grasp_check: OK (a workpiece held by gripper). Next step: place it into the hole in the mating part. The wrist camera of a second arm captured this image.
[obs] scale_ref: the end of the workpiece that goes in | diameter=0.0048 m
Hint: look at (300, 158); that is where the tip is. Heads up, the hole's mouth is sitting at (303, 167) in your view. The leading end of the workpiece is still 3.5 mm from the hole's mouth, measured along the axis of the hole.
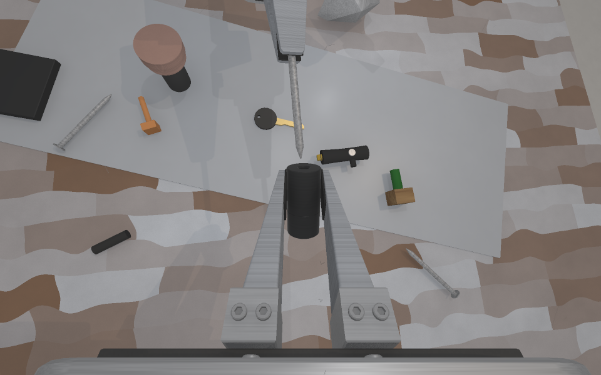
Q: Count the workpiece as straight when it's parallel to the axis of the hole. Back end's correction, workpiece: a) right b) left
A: a

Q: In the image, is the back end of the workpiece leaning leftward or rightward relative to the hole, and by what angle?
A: Leftward, 5°

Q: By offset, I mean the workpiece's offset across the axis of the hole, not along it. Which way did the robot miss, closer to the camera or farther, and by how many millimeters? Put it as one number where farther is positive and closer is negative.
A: +6.9 mm

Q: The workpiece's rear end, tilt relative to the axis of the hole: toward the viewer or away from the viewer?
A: Away

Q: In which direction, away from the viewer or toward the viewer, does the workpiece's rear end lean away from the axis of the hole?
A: Away

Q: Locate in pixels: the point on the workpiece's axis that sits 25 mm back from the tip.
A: (297, 118)

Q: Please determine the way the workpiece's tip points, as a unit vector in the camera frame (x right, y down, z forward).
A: [0.09, 0.99, -0.07]

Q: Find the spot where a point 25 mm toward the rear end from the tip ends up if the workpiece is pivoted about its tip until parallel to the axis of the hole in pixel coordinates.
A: (301, 116)

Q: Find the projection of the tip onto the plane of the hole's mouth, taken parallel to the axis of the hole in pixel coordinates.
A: (300, 164)
